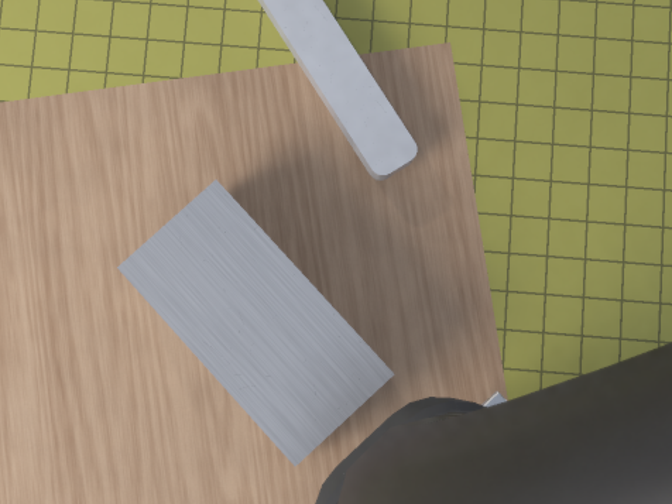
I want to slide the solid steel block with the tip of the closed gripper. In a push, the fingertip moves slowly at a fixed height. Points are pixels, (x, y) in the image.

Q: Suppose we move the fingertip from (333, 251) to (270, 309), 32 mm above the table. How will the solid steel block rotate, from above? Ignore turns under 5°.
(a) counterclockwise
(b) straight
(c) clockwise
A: b
